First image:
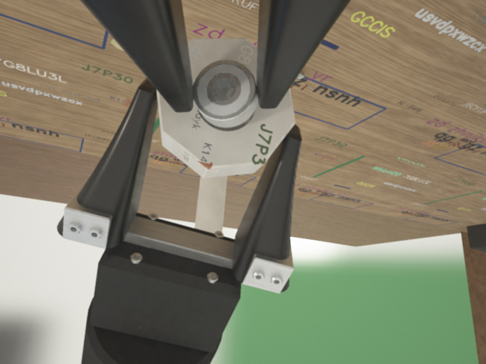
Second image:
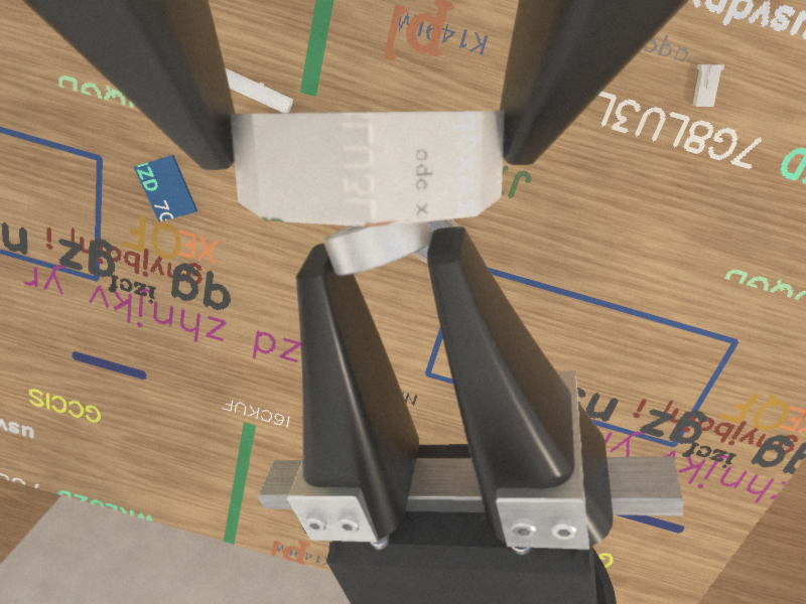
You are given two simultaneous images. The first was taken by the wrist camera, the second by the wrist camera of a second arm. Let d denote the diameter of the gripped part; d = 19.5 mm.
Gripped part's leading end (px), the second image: (372, 221)
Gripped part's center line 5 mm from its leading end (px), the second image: (381, 246)

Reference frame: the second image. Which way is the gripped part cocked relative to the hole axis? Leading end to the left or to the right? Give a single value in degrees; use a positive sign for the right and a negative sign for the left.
-18

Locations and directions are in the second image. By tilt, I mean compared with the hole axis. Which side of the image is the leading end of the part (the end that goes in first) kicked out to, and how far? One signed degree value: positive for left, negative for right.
18°
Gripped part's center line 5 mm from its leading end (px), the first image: (224, 91)
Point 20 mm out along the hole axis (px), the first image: (236, 73)
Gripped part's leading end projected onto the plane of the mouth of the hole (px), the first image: (226, 102)
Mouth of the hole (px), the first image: (226, 102)

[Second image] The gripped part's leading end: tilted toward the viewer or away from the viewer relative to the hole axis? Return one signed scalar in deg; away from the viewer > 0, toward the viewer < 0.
6

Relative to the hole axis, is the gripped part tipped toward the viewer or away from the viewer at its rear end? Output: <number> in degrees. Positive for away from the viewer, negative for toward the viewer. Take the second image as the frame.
-6
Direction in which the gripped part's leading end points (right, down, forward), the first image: [0.14, 0.16, 0.98]
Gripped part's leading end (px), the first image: (227, 98)
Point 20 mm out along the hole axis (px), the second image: (375, 307)
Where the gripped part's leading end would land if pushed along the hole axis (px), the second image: (372, 203)
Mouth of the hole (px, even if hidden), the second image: (372, 203)
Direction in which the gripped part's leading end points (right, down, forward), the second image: [-0.33, -0.92, -0.22]
